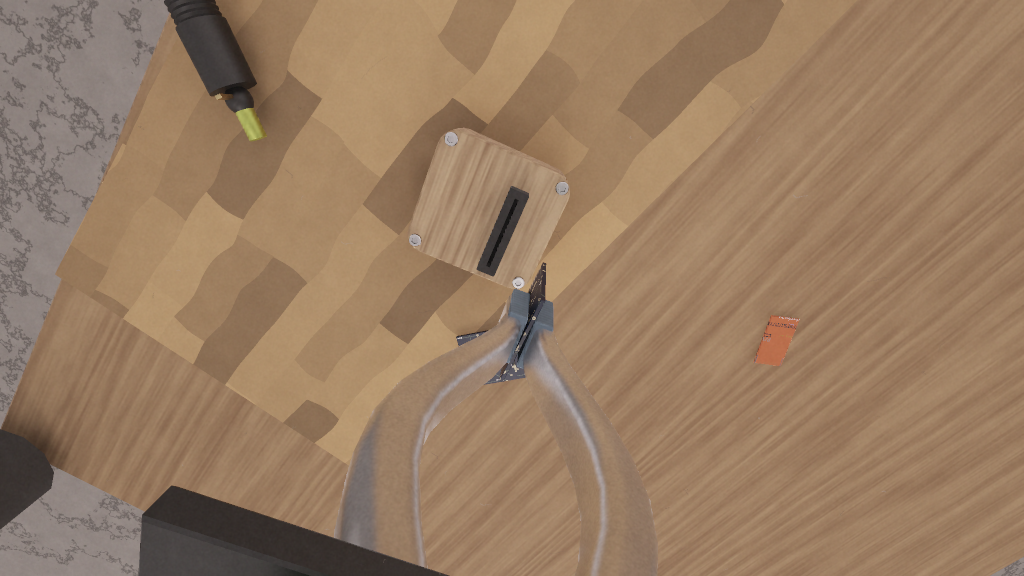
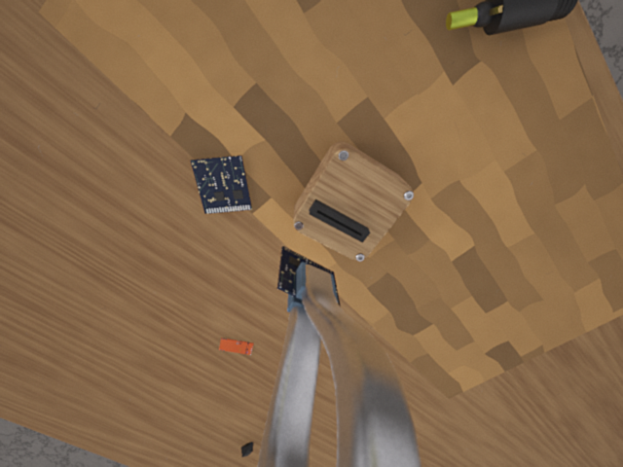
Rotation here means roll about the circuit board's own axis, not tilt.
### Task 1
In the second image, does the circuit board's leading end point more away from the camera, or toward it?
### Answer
Away
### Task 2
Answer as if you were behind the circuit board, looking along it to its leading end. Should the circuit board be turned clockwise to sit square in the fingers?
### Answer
No
